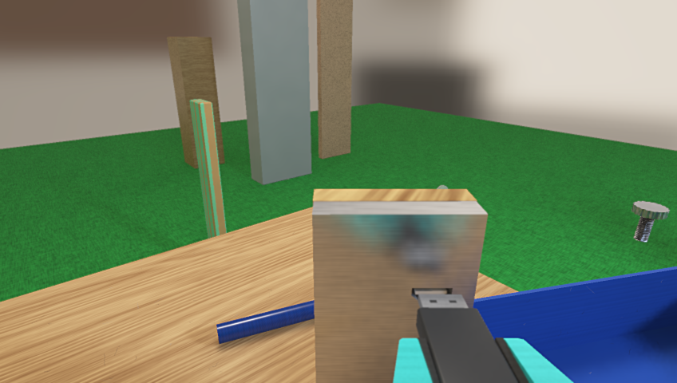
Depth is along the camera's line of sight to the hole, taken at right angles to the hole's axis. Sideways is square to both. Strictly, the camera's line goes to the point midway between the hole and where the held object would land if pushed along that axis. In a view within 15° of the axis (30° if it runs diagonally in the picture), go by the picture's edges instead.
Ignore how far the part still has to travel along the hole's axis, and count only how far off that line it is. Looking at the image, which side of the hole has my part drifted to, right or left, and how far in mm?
Right, 2 mm
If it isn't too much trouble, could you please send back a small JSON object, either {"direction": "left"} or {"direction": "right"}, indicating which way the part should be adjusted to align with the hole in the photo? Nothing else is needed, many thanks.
{"direction": "left"}
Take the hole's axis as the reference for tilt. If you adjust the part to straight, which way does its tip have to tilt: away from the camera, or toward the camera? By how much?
Toward the camera, 3 degrees
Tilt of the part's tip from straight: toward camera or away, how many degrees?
Away, 3°
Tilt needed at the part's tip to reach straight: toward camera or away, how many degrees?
Toward, 3°
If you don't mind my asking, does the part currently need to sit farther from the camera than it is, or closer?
farther
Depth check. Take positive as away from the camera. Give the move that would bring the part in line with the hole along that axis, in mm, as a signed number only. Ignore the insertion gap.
+5
